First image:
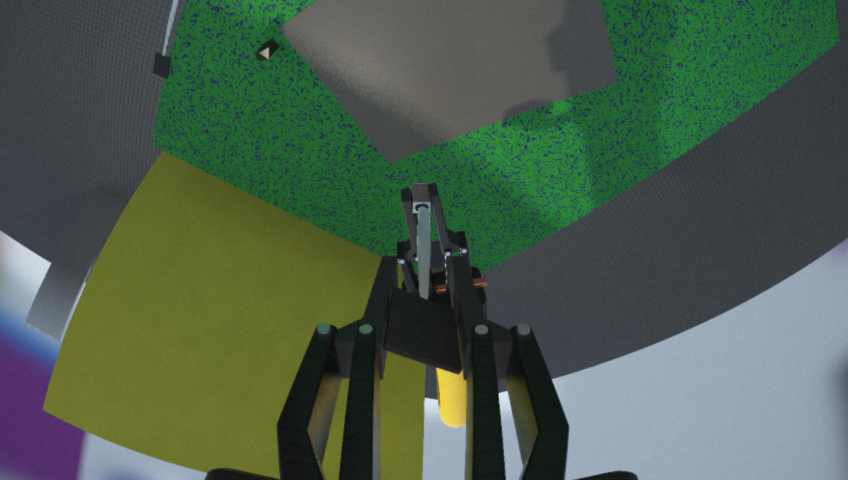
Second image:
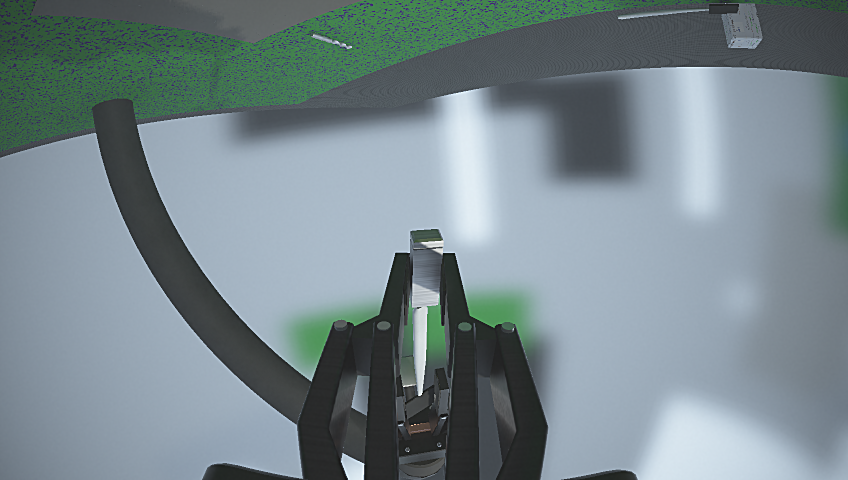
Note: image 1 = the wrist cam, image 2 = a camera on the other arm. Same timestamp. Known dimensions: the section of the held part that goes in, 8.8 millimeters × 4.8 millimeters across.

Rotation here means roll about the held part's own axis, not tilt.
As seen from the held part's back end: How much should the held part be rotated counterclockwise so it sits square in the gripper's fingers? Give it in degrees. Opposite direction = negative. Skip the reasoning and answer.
25.1
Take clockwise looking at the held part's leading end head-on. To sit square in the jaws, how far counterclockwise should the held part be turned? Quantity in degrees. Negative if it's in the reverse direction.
-25.1
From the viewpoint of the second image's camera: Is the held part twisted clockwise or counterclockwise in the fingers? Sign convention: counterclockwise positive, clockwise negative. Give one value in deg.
25.1
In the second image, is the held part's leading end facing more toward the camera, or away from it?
Toward
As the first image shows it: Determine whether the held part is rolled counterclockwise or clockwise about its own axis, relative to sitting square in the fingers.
Clockwise
